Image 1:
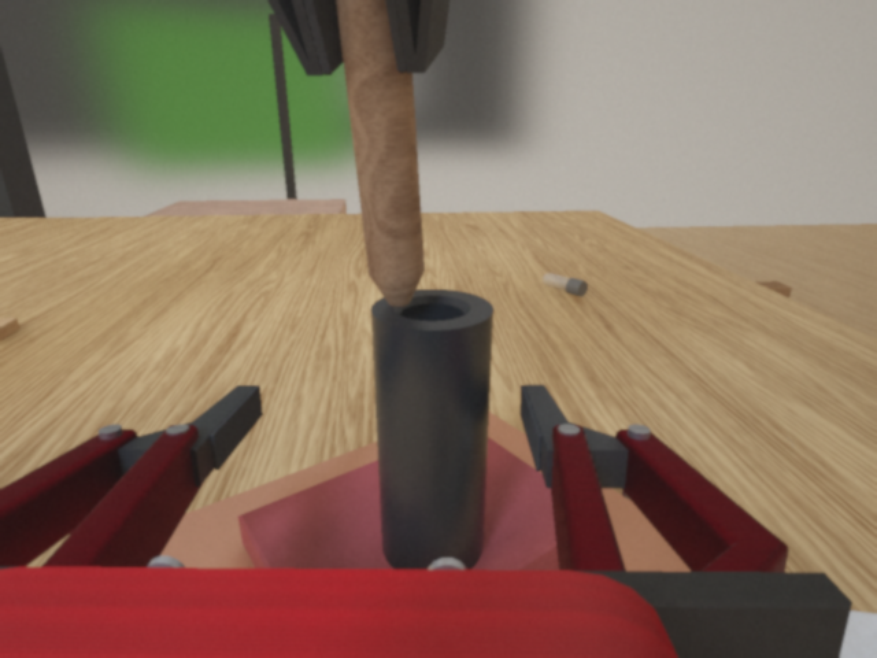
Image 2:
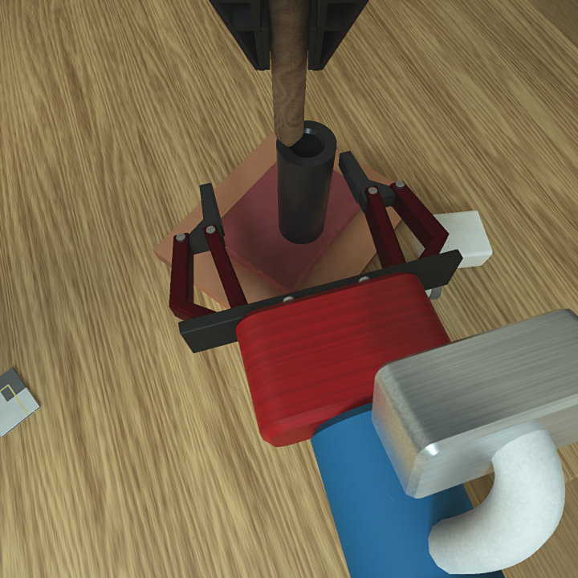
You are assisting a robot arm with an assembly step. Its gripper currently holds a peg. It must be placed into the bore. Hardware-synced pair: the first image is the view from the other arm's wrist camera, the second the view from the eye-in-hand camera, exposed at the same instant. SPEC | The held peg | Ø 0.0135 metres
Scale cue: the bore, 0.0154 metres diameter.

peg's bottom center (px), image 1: (399,301)
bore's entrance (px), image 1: (432,307)
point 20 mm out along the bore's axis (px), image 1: (432,224)
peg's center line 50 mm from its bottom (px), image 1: (379,77)
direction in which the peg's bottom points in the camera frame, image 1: [0.05, 0.87, 0.49]
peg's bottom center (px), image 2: (289,141)
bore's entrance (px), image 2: (306,142)
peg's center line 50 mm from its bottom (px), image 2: (289,56)
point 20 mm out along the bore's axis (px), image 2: (308,109)
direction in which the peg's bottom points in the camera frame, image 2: [0.00, 0.28, 0.96]
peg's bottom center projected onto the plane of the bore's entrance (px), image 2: (288,142)
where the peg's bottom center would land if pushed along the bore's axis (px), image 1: (399,303)
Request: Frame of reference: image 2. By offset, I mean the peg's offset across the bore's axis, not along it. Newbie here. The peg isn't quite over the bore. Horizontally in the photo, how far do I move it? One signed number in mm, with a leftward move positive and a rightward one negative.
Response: -8.5 mm
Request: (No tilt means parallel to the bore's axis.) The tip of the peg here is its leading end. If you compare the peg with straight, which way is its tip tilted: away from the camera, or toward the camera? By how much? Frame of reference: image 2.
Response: Away from the camera, 8 degrees
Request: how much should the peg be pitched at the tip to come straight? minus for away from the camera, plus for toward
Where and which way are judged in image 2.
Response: +8°
